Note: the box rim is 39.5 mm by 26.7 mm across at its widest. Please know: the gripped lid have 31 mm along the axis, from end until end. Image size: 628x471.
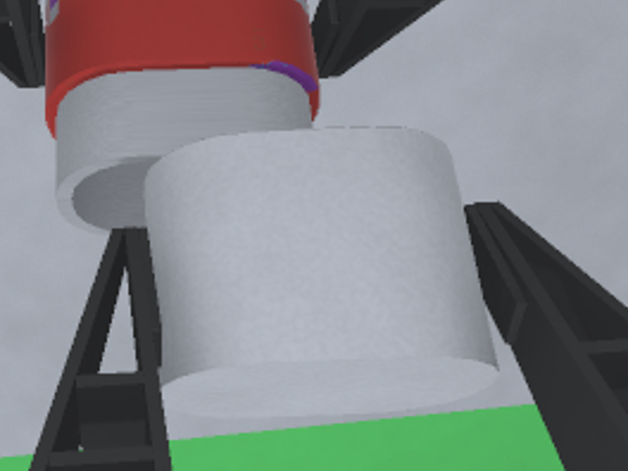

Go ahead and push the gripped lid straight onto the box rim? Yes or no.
No. Swing the gripped lid's rear end 3° towards the camera, pivoting on its leading end. Move the gripped lid 15.6 mm left and 5.9 mm away from the camera. Then guide it straight on.

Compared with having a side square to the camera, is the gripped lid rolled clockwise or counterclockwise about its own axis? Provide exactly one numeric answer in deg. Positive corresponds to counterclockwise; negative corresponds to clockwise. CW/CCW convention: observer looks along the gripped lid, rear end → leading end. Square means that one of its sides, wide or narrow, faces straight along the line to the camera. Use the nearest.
-11
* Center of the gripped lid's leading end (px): [293, 177]
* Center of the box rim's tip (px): [186, 199]
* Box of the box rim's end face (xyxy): [56, 153, 320, 237]
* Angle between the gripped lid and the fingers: 25°
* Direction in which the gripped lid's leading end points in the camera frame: [-0.02, -0.90, 0.45]
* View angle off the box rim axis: 63°
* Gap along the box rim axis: 1.1 mm
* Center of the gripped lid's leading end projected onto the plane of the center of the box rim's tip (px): [292, 170]
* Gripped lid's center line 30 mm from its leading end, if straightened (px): [319, 382]
